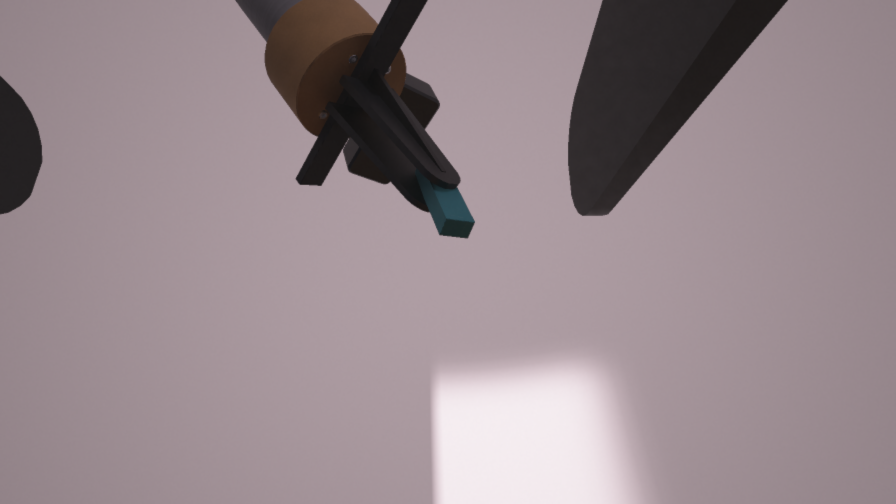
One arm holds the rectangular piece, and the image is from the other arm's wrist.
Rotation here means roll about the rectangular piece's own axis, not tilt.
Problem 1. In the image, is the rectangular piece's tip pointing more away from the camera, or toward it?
toward

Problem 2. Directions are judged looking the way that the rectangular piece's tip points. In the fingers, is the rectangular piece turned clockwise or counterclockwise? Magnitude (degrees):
13.5 degrees clockwise

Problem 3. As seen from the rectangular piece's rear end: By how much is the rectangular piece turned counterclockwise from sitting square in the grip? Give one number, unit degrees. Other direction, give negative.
-13.5

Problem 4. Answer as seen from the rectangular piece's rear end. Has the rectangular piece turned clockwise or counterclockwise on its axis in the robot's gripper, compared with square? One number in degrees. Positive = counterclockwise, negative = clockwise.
-13.5
